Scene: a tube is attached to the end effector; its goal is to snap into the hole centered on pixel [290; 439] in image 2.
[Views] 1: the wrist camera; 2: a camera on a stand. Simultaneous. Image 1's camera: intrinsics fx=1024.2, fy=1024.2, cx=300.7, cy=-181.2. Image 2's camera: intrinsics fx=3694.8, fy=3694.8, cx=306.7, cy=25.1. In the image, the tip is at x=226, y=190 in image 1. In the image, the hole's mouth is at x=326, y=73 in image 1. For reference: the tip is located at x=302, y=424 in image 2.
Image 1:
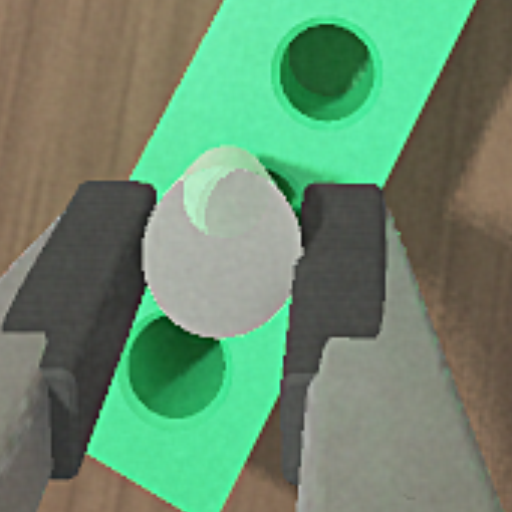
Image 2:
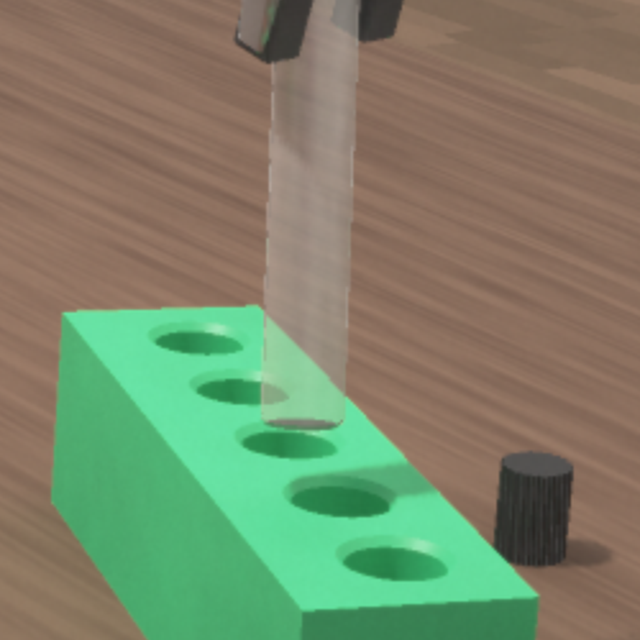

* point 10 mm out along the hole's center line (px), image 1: x=326, y=79
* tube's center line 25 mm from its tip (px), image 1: x=225, y=201
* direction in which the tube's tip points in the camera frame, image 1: [-0.07, 0.28, 0.96]
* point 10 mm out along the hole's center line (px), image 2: x=293, y=388
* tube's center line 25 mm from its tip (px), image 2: x=307, y=285
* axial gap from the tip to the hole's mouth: 12.1 mm
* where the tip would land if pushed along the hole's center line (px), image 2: x=297, y=488
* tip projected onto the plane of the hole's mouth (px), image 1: x=233, y=176

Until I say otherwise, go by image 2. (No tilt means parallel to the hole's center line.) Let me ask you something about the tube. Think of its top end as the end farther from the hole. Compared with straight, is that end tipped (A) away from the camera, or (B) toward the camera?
A

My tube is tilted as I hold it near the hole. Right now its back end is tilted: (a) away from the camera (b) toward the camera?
a

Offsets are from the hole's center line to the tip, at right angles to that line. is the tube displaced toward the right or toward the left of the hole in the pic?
toward the right

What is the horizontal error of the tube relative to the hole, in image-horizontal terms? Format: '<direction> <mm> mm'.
right 2.0 mm

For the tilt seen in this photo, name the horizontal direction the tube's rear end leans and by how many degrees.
Left, 2.3°

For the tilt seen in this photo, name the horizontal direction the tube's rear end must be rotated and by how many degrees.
Right, 2.3°

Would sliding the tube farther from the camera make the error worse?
No

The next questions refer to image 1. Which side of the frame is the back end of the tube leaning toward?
Right

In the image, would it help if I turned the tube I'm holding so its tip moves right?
Yes
